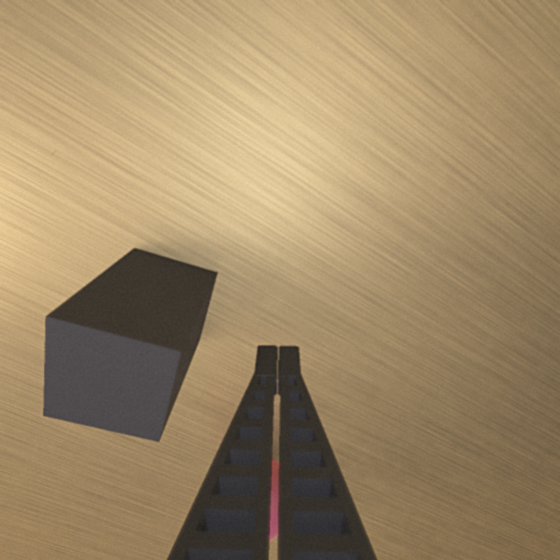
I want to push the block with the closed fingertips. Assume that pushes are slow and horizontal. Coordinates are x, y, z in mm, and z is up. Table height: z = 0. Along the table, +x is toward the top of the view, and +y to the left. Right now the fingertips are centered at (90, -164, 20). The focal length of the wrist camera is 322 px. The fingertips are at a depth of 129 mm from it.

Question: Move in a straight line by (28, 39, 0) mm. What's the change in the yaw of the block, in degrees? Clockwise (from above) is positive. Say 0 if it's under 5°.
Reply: -41
